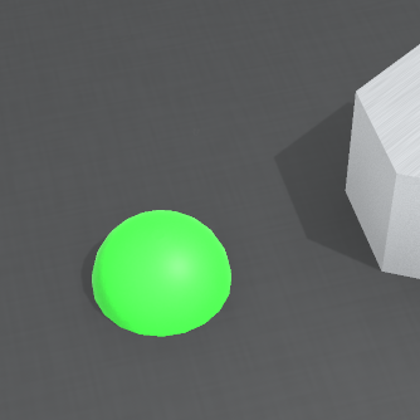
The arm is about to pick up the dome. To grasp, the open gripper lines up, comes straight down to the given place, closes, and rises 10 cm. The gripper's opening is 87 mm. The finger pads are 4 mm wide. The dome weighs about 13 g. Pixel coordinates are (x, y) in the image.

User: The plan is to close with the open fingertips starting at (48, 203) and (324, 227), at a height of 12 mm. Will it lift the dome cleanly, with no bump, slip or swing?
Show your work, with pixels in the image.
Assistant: Way in: clear.
The fingers overlap it by 4 mm from their tips.
They only catch its edge, so the first finger pushes it aside.
Answer: No
